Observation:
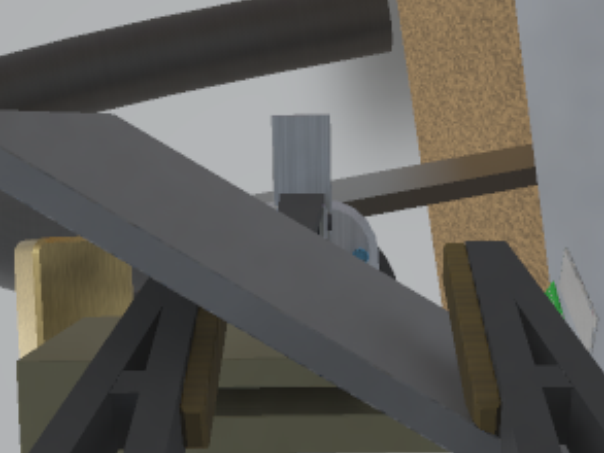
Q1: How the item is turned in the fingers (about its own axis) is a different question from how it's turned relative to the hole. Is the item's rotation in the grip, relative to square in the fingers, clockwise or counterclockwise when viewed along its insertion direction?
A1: Clockwise
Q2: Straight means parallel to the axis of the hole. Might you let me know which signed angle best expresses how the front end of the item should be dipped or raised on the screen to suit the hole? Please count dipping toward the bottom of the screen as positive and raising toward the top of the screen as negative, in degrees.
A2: +2°
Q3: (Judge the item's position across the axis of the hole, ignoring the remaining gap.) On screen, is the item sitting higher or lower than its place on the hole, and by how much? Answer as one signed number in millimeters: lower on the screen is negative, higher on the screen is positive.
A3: +25.3 mm
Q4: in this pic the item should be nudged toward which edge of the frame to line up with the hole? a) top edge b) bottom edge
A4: b
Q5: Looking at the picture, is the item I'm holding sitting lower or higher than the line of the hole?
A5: higher
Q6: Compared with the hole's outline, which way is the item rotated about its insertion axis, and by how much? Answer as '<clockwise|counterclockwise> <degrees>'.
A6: clockwise 32
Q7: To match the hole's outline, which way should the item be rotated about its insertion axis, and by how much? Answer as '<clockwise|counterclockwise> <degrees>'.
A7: counterclockwise 32
